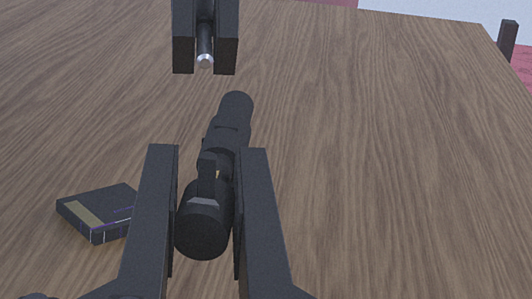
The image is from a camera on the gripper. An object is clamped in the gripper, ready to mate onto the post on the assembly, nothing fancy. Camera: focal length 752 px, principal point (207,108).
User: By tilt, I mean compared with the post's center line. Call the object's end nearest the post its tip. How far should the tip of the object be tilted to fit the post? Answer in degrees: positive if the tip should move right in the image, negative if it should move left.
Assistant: -11°
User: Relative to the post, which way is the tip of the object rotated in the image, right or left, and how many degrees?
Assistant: Right, 11 degrees
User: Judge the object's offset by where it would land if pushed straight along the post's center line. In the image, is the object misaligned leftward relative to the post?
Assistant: No
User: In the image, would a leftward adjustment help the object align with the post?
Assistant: Yes
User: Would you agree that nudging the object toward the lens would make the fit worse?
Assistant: No
